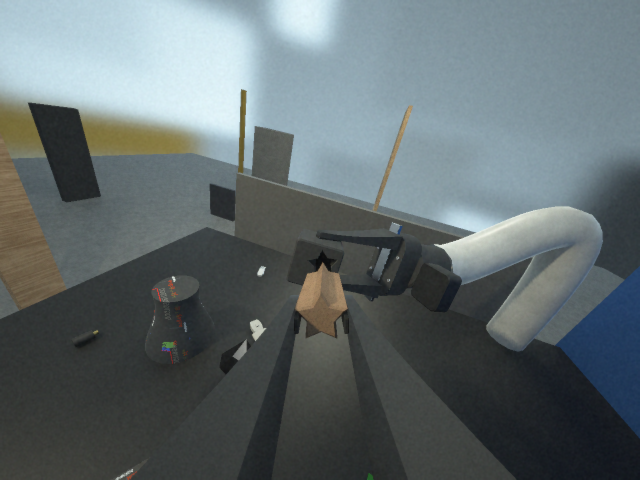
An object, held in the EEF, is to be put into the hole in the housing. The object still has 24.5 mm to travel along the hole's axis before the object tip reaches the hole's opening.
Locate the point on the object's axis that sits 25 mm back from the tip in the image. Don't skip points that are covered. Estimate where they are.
[322, 286]

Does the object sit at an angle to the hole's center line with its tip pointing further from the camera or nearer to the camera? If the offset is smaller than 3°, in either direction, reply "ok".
Further

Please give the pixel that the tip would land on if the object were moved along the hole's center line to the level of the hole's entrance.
[323, 268]

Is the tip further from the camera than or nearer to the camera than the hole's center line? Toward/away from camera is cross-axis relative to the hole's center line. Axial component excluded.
Further

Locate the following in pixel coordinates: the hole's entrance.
[322, 265]

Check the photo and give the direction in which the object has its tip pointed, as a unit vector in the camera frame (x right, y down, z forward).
[0.03, -0.08, 1.00]

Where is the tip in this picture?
[323, 278]

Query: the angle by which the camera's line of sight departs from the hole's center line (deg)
21
